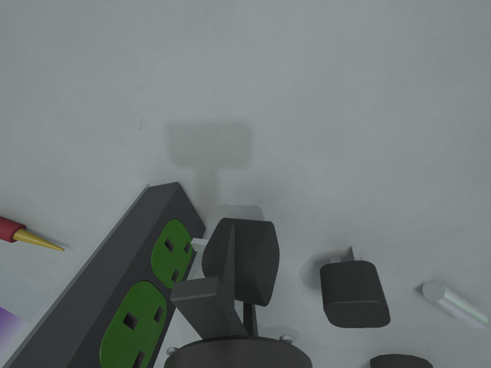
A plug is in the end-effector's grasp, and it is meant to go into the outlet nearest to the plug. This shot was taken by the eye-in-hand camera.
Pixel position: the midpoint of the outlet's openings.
x=175, y=252

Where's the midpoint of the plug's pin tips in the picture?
x=197, y=251

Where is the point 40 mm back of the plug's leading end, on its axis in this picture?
x=256, y=261

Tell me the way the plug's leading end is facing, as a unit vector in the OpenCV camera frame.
[-0.92, -0.02, 0.38]

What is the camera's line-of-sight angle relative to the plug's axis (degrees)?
58 deg

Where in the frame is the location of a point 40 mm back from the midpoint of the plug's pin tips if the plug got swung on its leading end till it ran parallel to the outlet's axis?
x=257, y=247

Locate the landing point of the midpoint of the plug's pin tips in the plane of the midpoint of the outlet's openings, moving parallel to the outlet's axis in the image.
x=176, y=253

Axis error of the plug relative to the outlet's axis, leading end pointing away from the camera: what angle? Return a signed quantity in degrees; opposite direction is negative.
2

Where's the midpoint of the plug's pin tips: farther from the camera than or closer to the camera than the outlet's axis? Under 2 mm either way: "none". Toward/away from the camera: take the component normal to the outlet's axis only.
none

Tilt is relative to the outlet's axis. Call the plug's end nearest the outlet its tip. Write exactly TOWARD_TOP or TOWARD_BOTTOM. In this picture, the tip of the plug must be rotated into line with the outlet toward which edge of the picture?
TOWARD_BOTTOM

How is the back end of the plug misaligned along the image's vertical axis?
Tilted down
